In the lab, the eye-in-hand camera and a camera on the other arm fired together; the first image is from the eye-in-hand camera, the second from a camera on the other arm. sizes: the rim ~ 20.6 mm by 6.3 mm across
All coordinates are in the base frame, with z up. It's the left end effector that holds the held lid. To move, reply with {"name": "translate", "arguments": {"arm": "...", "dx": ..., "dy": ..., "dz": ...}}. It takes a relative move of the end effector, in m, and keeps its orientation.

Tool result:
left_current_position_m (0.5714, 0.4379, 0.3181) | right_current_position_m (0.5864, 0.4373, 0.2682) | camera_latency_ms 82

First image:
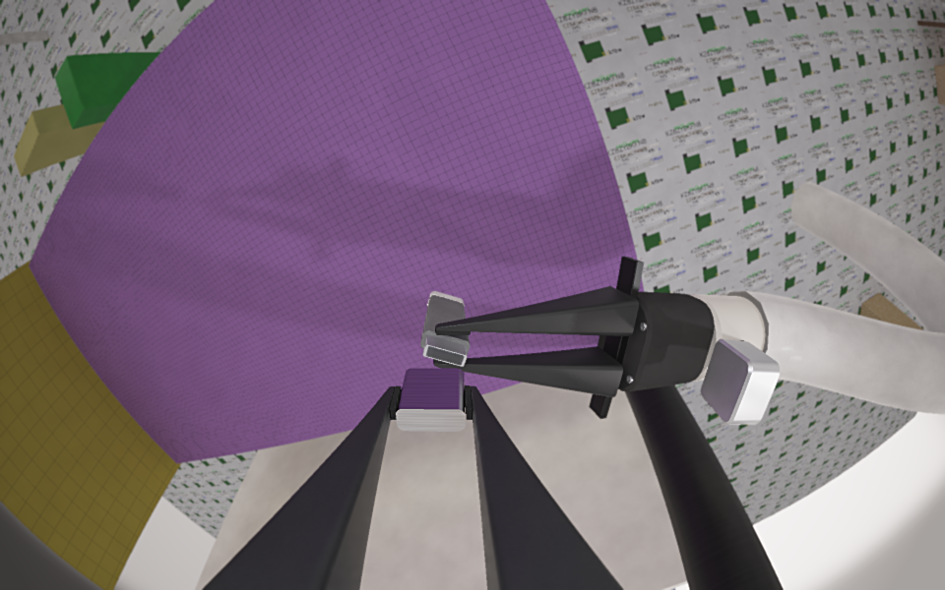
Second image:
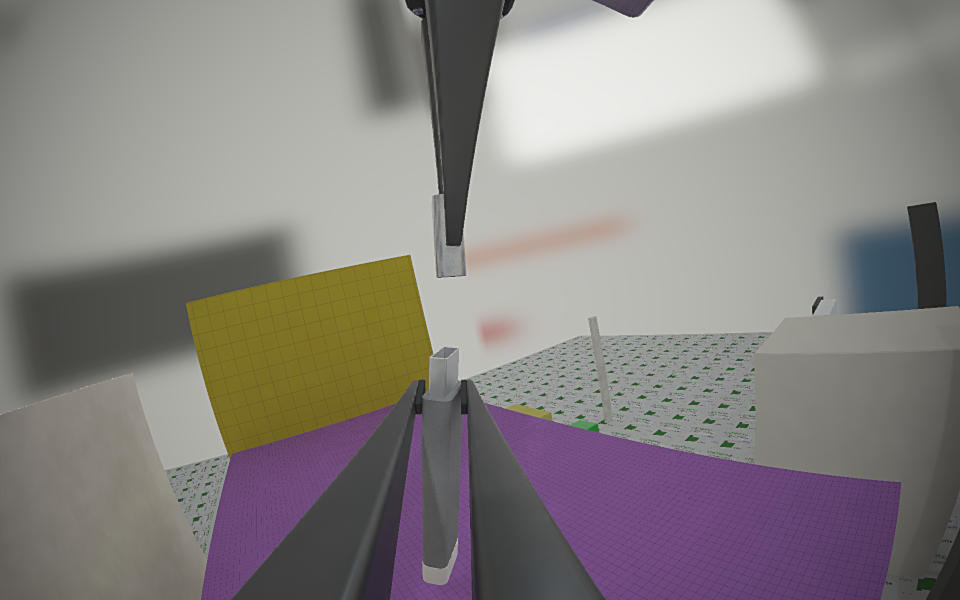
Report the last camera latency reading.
82 ms
